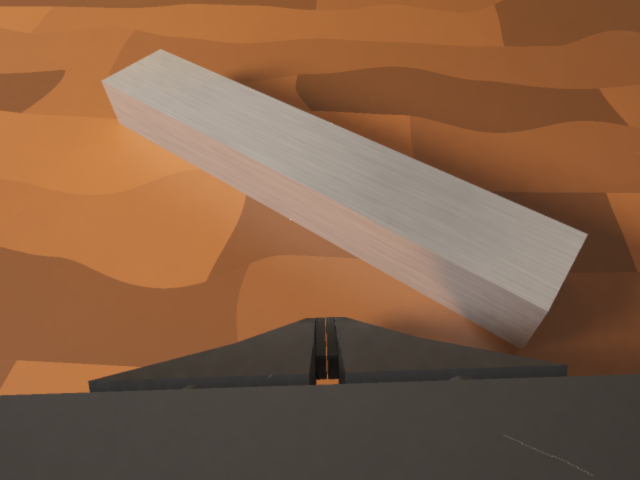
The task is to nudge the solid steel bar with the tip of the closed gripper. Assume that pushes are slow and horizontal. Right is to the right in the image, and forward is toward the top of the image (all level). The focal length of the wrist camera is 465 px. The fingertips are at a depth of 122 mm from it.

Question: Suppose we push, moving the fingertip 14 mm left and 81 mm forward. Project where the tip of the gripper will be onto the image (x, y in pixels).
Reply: (287, 135)

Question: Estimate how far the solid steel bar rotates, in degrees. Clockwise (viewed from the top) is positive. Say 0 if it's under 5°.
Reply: 0

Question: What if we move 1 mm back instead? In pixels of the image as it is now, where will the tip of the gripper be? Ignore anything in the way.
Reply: (325, 331)

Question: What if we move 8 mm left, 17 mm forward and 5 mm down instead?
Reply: (296, 285)

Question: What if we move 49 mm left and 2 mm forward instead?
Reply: (141, 323)
